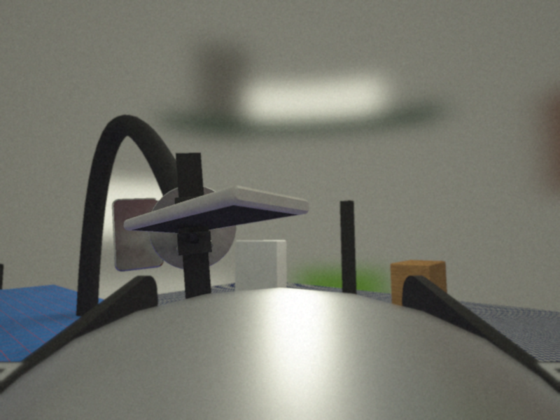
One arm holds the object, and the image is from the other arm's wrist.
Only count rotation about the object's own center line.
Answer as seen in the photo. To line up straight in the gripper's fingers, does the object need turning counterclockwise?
Yes
